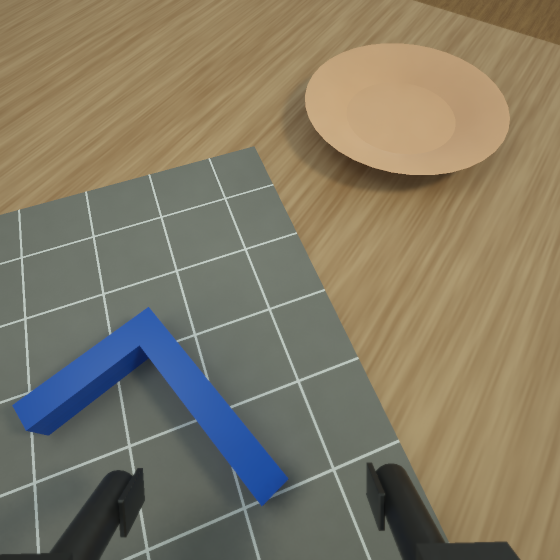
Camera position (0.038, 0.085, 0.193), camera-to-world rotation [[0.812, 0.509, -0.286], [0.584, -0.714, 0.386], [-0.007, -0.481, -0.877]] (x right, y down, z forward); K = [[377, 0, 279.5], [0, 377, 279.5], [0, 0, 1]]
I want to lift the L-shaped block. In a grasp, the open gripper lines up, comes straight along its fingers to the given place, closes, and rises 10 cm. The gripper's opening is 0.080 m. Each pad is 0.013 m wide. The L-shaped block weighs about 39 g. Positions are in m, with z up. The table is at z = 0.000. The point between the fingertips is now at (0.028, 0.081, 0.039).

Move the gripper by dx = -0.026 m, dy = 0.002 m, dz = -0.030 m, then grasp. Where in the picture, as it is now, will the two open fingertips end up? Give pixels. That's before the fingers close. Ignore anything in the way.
(127, 443) and (304, 438)

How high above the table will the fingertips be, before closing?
0.010 m

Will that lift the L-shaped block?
Yes

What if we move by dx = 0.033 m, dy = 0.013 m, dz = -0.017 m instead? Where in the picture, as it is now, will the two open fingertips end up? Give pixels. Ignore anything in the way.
(242, 510) and (448, 505)

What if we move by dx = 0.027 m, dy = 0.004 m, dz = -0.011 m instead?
(214, 521) and (429, 516)

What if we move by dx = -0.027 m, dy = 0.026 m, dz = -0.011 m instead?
(152, 387) and (336, 382)

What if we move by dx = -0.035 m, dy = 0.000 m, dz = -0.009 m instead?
(90, 427) and (287, 422)

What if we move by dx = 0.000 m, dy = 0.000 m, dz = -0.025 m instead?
(163, 484) and (354, 479)
